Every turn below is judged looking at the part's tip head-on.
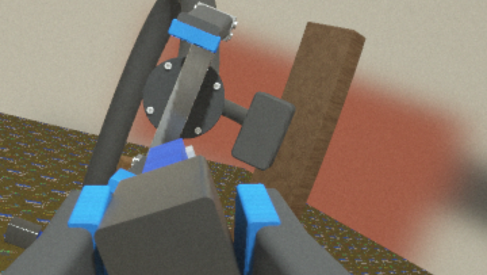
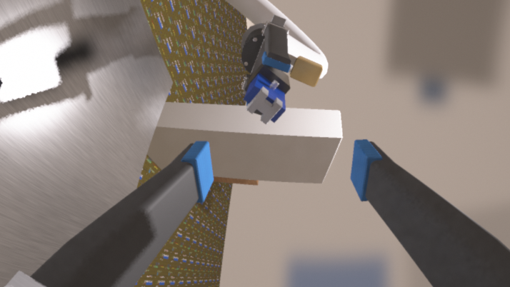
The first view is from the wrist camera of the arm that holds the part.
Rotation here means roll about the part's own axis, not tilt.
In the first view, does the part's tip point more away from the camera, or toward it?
away
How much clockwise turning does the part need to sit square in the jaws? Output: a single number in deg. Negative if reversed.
-18.1
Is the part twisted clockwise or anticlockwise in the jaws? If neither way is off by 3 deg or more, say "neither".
clockwise
